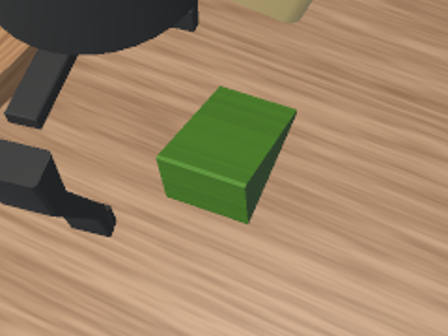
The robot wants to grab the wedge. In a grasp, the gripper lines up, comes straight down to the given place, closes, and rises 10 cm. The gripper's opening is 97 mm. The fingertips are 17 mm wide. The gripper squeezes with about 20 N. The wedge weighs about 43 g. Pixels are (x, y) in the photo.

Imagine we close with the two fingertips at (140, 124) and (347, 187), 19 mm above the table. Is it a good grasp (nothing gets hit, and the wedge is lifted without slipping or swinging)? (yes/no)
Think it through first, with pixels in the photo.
Way in: clear.
The fingers overlap it by 10 mm from their tips.
Width at the pads: 39 mm
Once gripped, the pads press on it head-on.
Weight: about 43 g
Center of mass: (224, 156), 1 mm horizontally from the middle of where it's gripped
The pads can hold that.
Answer: yes
